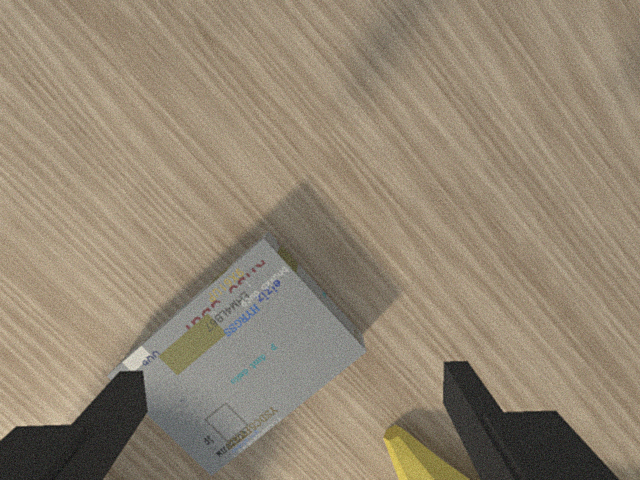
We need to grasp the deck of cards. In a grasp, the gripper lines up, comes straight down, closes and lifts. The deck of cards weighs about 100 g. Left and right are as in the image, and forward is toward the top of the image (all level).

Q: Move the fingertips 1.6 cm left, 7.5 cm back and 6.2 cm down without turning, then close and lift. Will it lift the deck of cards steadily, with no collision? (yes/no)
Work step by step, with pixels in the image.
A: Open fingertips: (174, 463) and (367, 458)
Their height above the table: 1.5 cm
Way in: clear.
The fingers overlap it by 0.4 cm from their tips.
They only catch its edge, so the first finger pushes it aside.
Answer: no

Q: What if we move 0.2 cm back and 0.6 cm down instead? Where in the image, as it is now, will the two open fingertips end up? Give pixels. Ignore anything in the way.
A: (154, 385) and (436, 377)

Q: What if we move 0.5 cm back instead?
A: (148, 403) and (441, 395)

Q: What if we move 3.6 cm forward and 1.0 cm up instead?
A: (124, 288) and (458, 278)

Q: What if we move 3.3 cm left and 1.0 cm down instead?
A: (61, 373) and (336, 365)
